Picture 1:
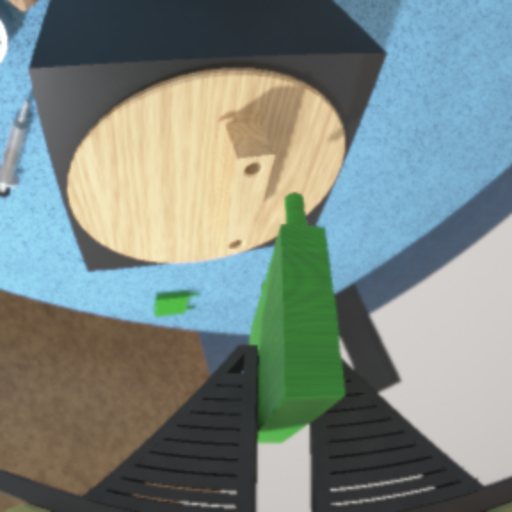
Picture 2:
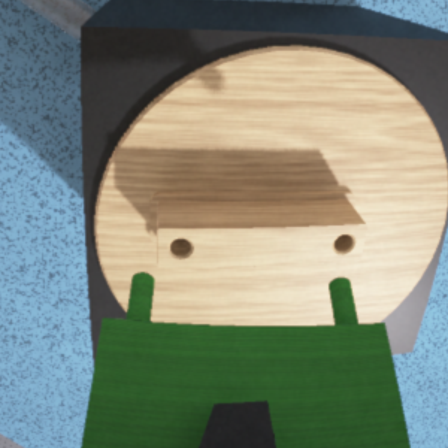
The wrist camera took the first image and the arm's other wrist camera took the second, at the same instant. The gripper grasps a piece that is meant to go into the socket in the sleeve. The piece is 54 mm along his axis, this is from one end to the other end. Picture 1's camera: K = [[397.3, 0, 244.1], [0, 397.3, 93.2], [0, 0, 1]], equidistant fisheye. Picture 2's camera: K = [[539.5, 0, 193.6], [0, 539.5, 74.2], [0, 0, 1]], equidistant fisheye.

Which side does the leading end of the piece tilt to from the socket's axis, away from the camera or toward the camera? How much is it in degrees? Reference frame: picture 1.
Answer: away, 11°

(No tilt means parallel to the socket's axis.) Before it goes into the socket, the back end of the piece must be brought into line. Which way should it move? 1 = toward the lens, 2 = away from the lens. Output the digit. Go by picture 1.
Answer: 2

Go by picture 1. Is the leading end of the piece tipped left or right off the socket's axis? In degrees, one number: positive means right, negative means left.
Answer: +16

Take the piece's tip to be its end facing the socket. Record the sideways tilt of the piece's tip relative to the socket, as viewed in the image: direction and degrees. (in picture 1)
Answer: Right, 16°

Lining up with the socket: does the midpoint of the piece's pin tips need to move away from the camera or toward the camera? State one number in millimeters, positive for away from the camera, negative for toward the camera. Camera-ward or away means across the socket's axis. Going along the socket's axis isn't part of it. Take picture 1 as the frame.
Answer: +7

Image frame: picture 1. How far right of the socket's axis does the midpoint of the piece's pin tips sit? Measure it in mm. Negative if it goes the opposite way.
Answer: +7

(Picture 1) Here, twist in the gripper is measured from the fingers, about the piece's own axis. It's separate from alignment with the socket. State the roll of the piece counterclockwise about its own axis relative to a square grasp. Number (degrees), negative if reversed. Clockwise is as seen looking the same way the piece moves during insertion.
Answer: -11
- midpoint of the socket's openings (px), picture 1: (244,211)
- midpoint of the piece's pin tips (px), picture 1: (279,246)
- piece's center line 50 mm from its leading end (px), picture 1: (283,410)
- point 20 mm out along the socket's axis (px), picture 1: (262,261)
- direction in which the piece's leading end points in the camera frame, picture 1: [0.04, -0.52, 0.85]
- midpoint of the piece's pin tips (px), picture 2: (242,281)
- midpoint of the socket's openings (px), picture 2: (265,247)
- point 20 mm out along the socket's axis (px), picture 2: (280,291)
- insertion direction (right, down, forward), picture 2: [-0.07, -0.22, 0.97]
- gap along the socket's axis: 21 mm
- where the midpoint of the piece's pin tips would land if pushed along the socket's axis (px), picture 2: (230,235)
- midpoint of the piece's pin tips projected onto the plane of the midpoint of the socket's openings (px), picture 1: (258,193)
